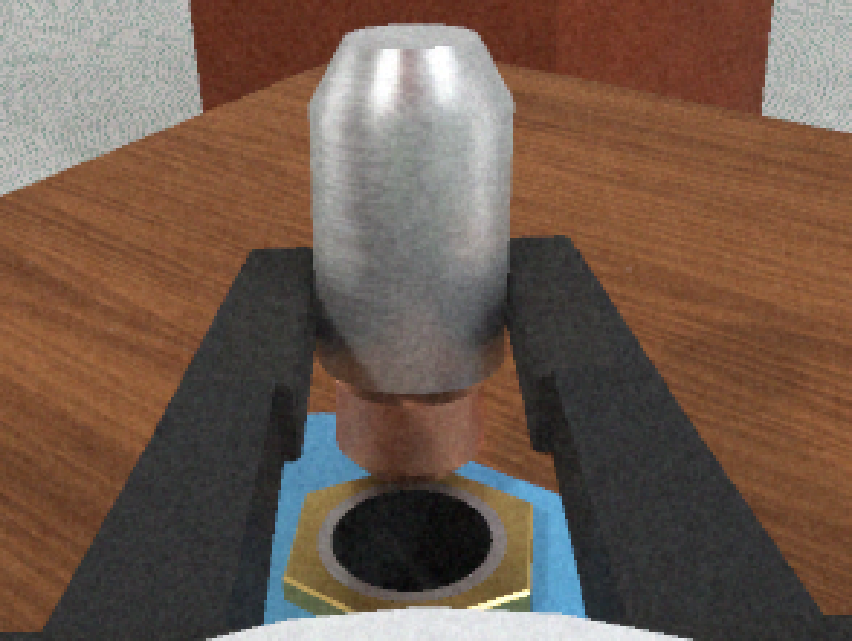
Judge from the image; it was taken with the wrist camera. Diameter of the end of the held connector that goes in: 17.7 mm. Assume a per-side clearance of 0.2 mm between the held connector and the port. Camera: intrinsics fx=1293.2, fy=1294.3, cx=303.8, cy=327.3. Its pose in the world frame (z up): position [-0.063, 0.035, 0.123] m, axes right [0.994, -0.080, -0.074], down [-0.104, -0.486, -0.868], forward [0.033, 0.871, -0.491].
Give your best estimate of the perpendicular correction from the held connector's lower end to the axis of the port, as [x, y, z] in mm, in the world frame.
[-1.9, -12.7, 0.0]
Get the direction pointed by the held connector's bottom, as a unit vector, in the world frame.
[-0.05, -0.11, -0.99]
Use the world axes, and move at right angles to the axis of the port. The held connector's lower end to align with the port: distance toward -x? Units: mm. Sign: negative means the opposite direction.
+2
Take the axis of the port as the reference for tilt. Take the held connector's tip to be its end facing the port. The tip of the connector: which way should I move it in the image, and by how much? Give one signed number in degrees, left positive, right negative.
-2°
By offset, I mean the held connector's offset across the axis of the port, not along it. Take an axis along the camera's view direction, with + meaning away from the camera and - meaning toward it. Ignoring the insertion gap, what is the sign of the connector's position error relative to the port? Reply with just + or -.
+
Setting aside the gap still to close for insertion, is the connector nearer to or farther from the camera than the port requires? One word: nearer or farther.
farther
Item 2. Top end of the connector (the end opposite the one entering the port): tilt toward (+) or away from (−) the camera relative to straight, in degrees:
-6°
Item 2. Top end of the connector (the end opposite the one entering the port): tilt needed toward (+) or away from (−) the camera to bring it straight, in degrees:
6°
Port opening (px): (411, 538)
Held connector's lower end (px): (410, 457)
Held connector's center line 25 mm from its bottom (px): (410, 264)
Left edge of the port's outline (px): (331, 540)
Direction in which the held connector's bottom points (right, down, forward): [0.03, 0.92, 0.39]
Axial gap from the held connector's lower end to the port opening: 2 mm
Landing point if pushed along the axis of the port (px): (410, 471)
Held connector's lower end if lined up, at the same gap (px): (410, 524)
